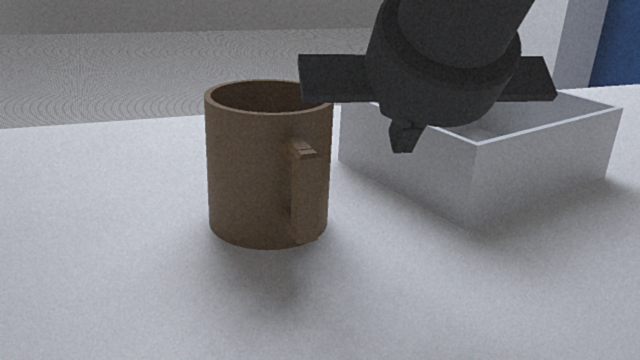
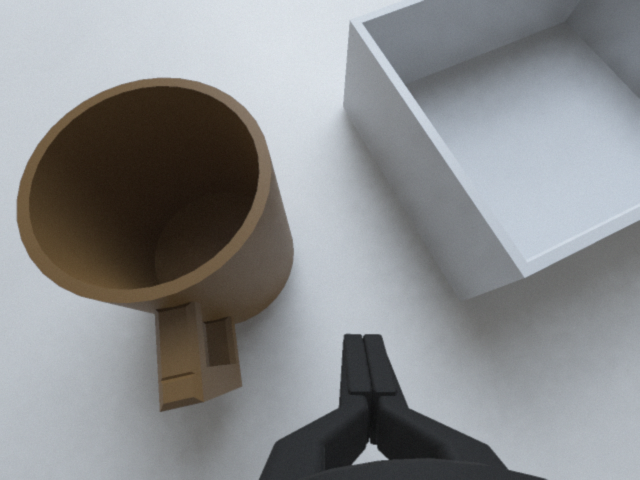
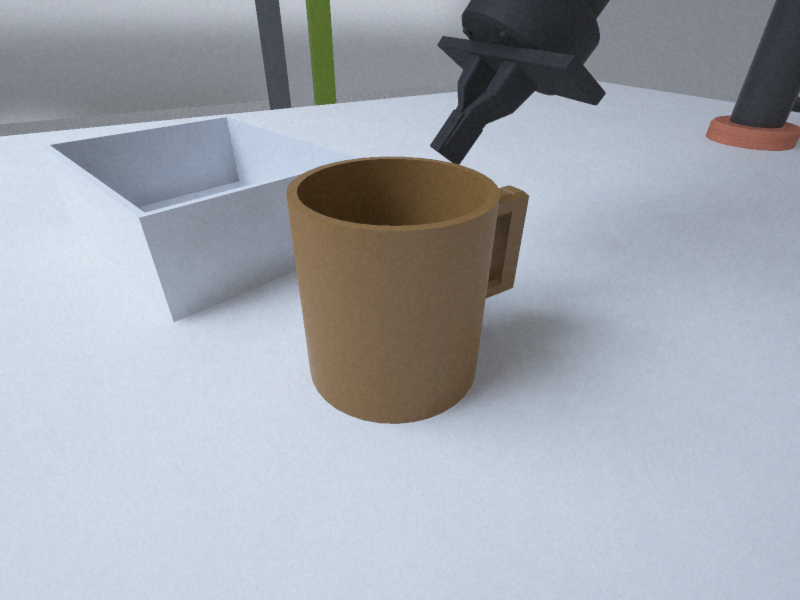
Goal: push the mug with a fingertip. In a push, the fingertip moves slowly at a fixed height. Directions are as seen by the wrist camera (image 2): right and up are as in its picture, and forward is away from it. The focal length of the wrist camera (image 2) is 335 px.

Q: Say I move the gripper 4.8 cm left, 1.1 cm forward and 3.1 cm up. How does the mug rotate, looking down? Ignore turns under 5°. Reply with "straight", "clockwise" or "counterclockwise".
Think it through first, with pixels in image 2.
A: The push goes from (361, 357) to (202, 242).
In image 2, it goes mostly left.
The center of mass is at (201, 244). Projected to the push's height, it's at (163, 210).
The push's line passes through the center of mass.
Pushing left, through the center of mass, slides it with almost no turn.
Answer: straight
